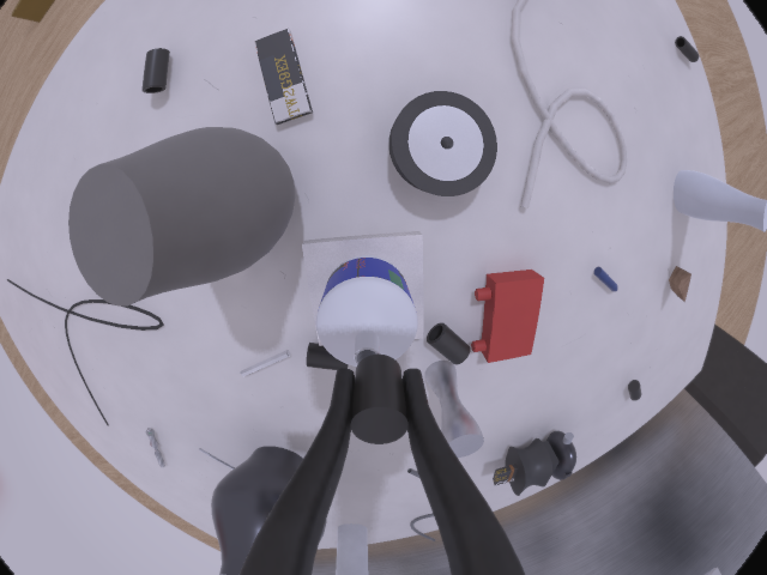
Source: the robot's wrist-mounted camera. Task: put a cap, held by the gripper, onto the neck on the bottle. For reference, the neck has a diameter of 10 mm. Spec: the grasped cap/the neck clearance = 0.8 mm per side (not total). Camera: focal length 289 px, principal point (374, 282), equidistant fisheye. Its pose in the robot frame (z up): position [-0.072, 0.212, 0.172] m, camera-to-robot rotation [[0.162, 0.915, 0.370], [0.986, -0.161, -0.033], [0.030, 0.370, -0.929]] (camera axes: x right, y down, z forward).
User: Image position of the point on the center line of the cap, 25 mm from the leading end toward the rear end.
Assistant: (379, 424)

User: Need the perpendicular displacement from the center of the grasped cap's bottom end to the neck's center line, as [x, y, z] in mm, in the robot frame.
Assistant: [0.3, -3.9, 0.0]

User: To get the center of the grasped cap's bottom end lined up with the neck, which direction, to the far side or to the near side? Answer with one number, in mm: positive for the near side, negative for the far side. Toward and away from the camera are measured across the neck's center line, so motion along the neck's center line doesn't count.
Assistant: -0.8

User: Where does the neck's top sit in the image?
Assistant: (367, 358)

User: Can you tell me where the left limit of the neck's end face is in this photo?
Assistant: (354, 358)

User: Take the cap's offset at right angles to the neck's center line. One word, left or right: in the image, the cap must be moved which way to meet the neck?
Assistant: left

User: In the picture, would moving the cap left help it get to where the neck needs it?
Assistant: Yes

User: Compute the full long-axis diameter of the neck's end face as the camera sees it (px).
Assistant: 26 px

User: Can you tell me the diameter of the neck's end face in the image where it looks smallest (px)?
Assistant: 21 px

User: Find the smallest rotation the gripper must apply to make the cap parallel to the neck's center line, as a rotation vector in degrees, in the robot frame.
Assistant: [-1, 3, 0]

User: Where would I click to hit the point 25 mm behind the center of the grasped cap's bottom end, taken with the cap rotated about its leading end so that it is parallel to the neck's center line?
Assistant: (382, 426)

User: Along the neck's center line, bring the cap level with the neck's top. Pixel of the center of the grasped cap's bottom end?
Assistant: (377, 356)
